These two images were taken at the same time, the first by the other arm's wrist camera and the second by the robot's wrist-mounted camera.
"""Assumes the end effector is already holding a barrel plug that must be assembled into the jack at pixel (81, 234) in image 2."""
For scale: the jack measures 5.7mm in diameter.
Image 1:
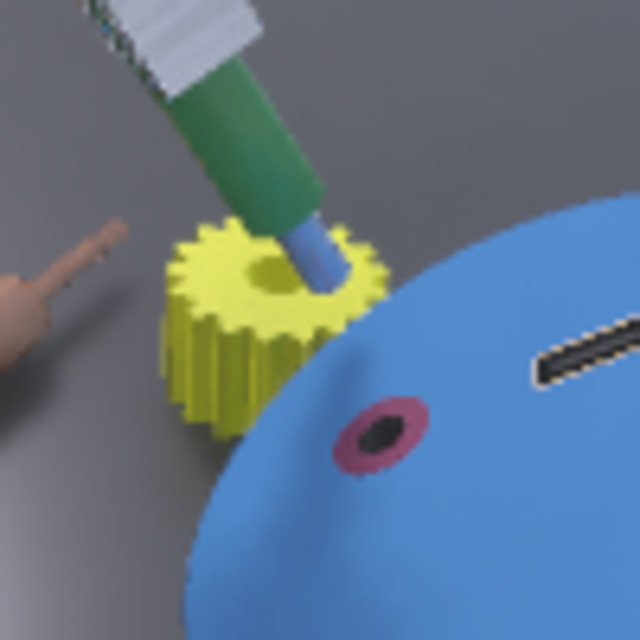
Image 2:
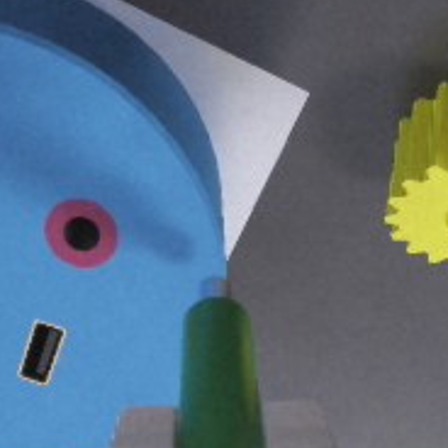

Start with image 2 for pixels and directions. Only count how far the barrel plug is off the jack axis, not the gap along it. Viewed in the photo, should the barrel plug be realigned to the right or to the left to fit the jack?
Left
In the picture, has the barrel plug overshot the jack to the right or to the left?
It has overshot to the right.
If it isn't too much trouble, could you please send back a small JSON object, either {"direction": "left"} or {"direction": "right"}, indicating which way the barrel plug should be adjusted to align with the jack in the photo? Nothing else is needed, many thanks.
{"direction": "left"}
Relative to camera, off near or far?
Far
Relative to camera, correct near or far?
Near
